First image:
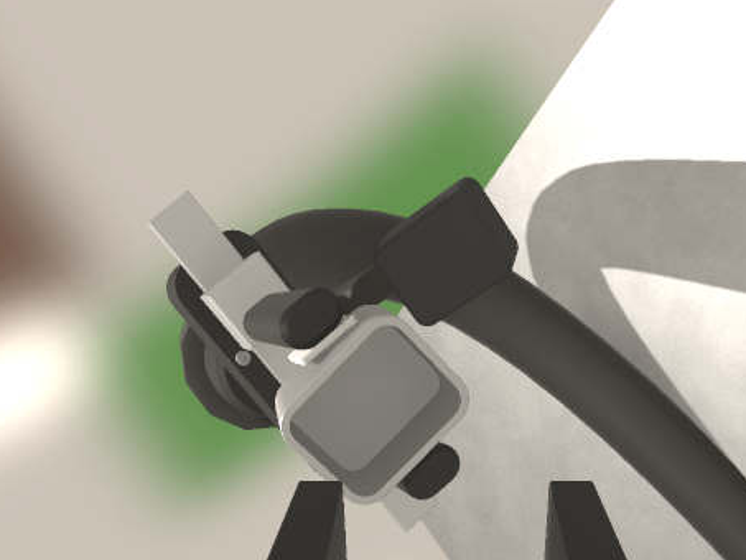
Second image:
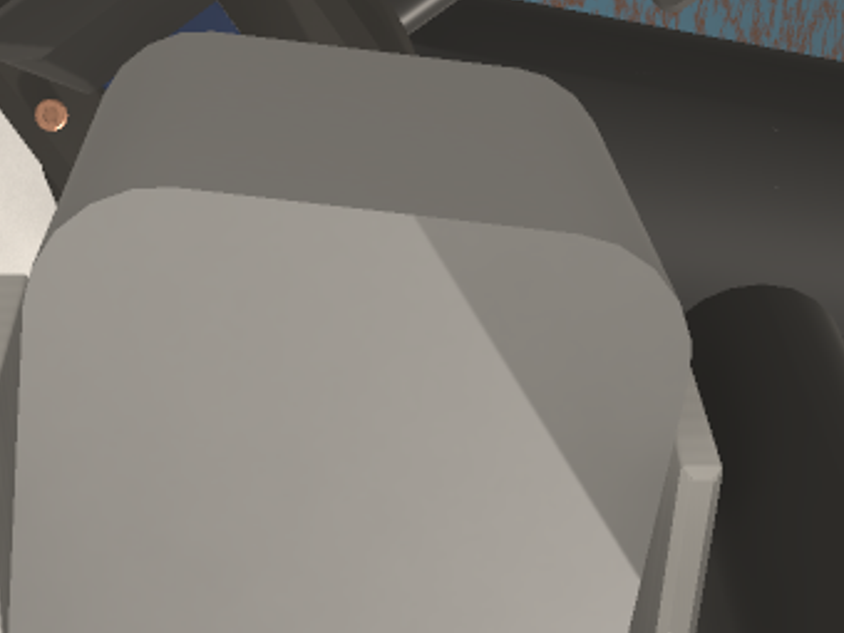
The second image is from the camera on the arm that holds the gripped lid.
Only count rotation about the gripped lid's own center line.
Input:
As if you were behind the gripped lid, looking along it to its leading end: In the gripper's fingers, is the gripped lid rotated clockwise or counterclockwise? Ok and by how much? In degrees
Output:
7 deg clockwise

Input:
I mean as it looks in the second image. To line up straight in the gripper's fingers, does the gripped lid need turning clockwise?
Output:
No
